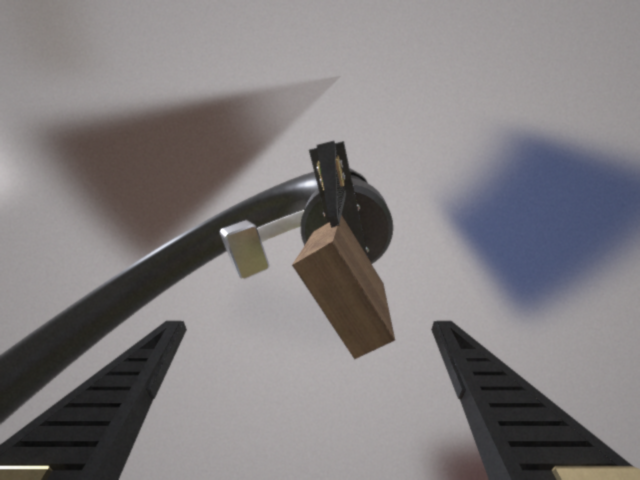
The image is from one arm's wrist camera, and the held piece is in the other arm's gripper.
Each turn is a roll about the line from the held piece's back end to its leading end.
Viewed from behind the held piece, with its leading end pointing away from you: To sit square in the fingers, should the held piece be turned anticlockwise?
yes

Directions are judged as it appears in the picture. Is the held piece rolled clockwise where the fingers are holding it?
no
